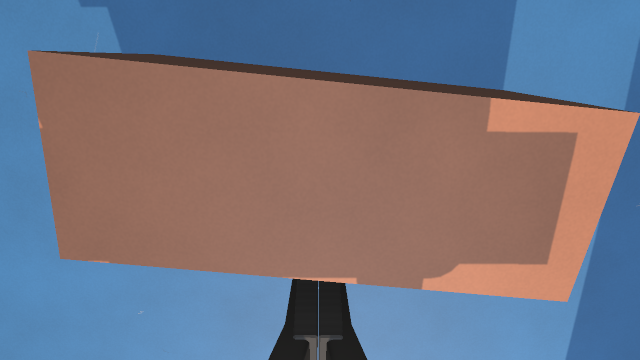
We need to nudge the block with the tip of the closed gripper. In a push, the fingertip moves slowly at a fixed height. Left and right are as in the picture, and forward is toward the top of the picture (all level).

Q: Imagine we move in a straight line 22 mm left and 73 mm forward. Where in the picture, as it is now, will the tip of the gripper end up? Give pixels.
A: (246, 64)

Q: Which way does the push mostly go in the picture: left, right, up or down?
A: up

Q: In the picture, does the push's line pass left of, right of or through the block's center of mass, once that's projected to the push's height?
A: Left of it

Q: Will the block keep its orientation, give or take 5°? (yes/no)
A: no
